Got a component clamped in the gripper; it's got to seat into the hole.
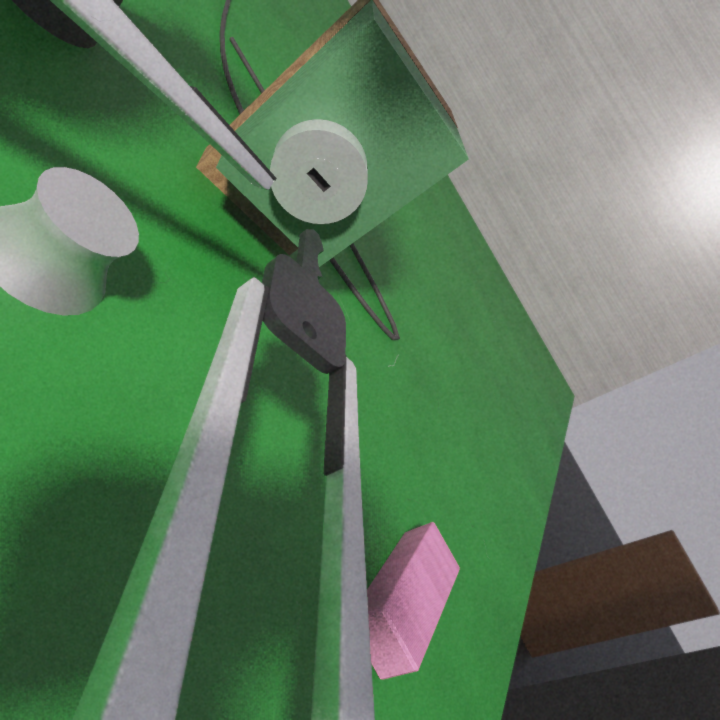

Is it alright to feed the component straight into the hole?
Yes. It's lined up and straight, so push it straight in.

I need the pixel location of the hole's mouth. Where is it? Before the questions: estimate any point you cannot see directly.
(318, 179)

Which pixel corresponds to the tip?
(313, 234)

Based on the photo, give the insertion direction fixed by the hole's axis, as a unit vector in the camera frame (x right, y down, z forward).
[-0.01, -0.69, 0.72]

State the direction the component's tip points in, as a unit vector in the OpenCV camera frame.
[-0.02, -0.69, 0.72]

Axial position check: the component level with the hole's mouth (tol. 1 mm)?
no

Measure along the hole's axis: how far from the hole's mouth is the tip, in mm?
30.1 mm

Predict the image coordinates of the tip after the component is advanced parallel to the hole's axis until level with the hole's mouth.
(319, 179)

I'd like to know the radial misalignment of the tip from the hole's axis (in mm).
0.1
